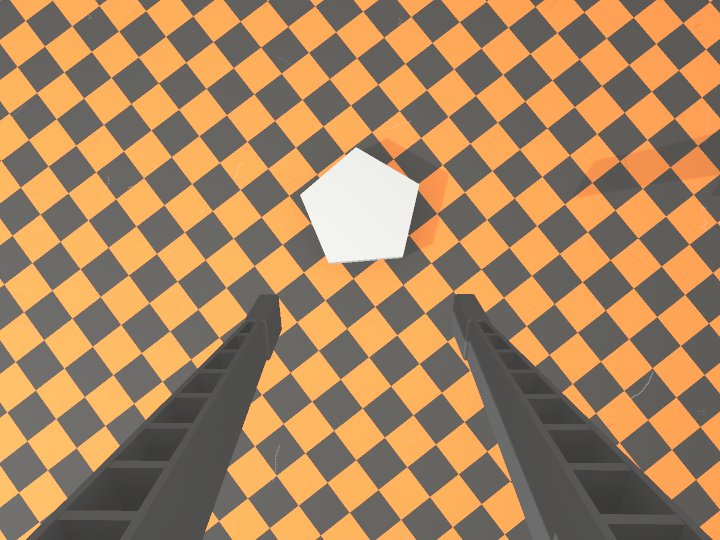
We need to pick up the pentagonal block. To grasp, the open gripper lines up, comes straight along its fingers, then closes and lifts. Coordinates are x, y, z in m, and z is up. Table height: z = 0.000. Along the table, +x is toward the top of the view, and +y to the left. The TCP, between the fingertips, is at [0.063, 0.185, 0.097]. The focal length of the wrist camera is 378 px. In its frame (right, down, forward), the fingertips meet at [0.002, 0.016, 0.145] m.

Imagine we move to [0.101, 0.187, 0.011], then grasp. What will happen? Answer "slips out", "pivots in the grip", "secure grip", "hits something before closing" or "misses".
slips out

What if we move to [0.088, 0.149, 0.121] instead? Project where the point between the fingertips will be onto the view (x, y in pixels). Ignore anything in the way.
[479, 239]

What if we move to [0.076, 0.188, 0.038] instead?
[360, 281]
